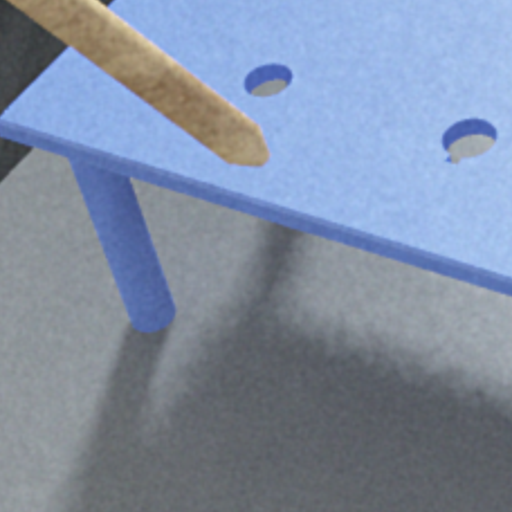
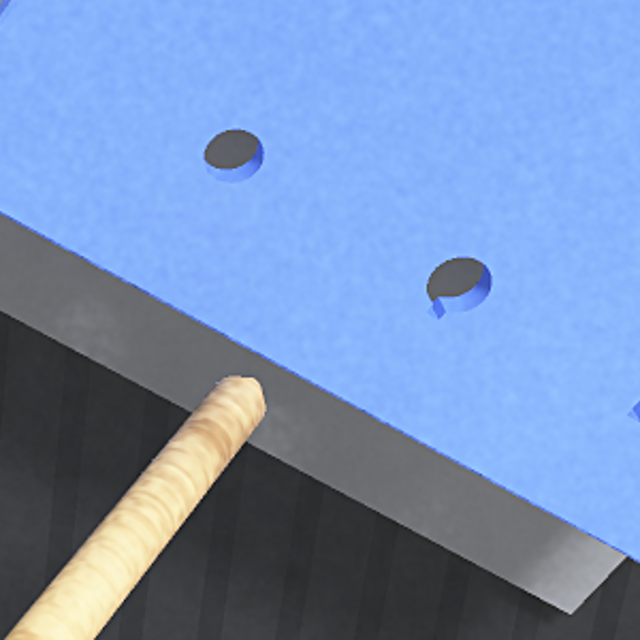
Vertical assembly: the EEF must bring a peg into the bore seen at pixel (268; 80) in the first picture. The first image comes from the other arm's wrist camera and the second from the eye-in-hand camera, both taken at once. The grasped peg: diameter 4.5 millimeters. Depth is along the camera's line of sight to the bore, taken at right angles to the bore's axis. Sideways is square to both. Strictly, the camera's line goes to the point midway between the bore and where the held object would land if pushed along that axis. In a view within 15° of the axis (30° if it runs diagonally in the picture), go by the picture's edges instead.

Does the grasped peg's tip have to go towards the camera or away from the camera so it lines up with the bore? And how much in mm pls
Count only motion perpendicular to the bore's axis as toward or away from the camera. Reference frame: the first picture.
Away, 17.7 mm
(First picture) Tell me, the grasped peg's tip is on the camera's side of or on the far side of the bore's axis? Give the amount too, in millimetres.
Camera's side, 17.7 mm
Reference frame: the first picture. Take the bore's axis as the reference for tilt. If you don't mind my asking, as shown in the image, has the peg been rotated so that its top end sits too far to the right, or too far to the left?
Its top end sits 31° too far to the left.
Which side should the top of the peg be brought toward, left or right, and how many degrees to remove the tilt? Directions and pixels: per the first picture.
Right, 31°
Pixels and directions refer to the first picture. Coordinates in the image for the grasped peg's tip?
(263, 160)
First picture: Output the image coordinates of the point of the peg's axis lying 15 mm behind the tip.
(141, 67)
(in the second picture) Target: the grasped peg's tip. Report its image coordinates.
(251, 386)
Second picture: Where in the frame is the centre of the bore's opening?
(233, 156)
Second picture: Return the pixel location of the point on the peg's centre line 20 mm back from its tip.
(150, 512)
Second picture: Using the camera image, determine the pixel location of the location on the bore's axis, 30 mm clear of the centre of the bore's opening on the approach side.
(320, 367)
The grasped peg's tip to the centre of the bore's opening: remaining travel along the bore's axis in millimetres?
6.4 mm
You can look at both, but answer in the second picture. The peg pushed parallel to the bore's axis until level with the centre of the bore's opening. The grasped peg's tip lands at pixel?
(235, 343)
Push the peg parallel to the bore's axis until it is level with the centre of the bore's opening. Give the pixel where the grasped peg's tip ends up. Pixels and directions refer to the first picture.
(277, 207)
